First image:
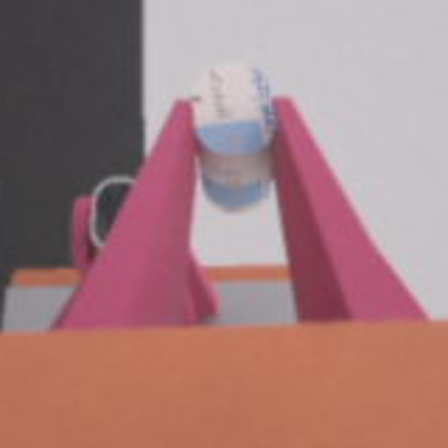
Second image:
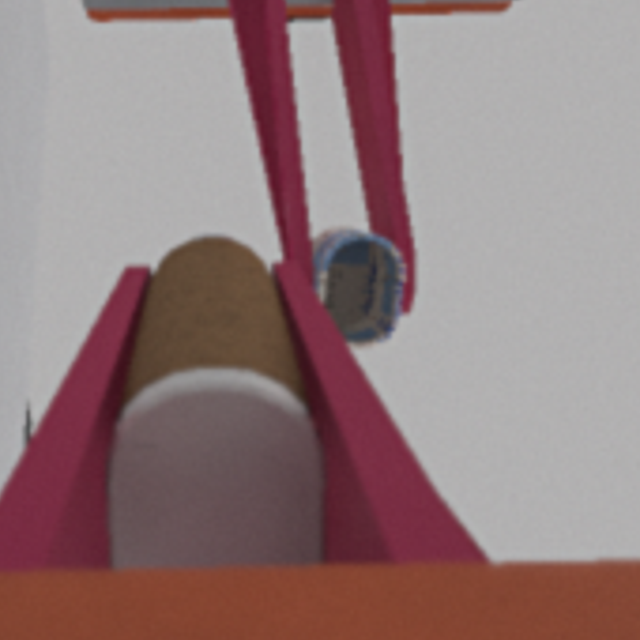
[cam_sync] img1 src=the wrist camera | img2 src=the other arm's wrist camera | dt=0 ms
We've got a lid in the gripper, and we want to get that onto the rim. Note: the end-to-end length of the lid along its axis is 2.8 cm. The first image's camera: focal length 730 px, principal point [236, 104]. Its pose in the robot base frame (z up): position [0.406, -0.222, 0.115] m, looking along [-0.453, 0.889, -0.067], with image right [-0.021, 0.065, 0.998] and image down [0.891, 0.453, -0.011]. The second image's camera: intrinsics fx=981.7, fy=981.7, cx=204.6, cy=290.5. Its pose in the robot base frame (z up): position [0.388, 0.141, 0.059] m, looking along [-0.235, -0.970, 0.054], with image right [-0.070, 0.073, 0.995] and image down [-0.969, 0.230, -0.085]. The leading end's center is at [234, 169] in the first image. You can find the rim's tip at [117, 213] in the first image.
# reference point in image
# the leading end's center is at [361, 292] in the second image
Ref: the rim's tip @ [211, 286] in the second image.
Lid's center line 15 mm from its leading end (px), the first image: [233, 138]
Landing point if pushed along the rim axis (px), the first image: [234, 191]
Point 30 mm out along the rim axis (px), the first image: [99, 171]
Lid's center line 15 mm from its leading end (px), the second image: [349, 284]
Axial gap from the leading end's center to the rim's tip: 16 mm
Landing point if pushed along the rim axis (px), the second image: [373, 311]

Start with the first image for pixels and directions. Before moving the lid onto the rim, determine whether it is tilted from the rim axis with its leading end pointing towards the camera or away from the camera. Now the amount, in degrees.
7 degrees towards

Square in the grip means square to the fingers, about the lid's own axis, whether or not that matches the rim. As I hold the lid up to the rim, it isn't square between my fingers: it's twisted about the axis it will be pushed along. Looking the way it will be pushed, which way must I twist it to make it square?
Clockwise

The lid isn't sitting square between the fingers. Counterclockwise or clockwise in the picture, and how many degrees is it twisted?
Counterclockwise, 6°

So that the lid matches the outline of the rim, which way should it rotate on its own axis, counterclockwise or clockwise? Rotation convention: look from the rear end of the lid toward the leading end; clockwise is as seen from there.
Clockwise
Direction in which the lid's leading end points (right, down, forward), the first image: [0.01, 0.56, 0.83]

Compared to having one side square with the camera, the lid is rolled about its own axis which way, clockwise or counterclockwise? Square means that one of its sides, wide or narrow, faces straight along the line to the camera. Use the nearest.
Counterclockwise
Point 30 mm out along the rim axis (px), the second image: [211, 255]

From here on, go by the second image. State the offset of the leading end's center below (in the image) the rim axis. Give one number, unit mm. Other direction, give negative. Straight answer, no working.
5

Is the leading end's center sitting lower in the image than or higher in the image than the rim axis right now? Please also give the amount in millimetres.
5 mm lower
